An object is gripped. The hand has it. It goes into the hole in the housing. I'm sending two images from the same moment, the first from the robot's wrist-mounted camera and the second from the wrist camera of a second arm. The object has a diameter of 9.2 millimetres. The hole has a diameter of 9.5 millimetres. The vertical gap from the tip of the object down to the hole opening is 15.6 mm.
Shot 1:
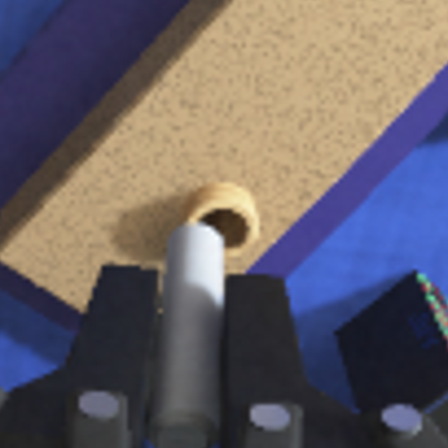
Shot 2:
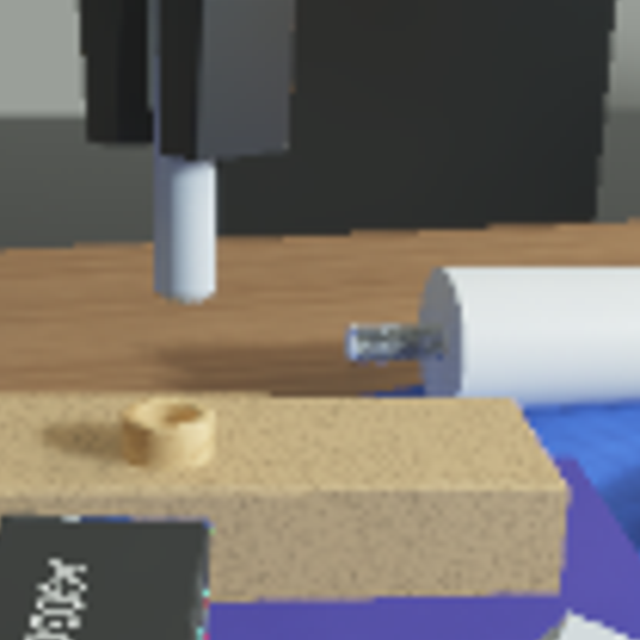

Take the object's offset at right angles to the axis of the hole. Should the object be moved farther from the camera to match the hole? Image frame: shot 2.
No
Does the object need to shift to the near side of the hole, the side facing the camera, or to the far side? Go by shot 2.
near
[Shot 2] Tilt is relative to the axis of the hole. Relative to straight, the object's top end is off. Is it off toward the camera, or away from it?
away
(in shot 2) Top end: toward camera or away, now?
away
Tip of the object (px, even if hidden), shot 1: (195, 241)
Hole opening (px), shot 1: (221, 231)
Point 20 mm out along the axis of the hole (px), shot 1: (230, 291)
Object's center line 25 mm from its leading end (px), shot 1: (189, 327)
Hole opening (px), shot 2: (167, 412)
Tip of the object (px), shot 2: (185, 298)
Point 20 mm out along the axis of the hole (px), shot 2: (172, 288)
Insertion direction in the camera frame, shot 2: [-0.10, 0.96, 0.27]
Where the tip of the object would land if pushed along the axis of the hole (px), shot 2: (181, 392)
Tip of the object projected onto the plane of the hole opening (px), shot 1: (190, 196)
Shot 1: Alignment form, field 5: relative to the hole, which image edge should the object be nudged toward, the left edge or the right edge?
Right edge
